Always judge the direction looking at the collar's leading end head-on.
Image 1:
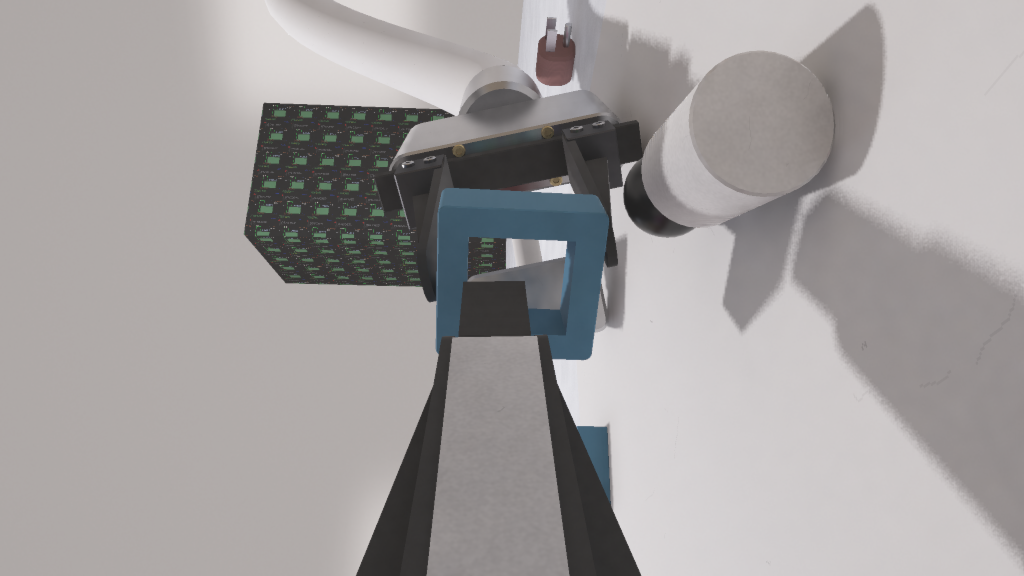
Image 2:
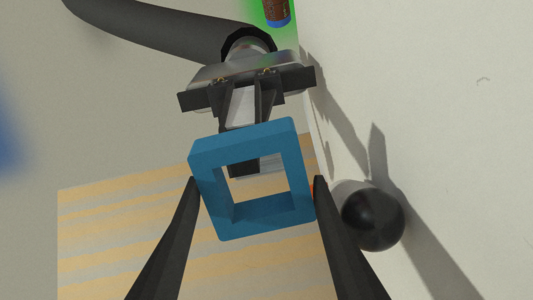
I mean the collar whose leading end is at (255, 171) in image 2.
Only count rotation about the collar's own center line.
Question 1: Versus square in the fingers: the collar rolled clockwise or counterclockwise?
Clockwise
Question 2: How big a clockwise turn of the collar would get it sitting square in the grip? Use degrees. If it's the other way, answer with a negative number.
-14.8
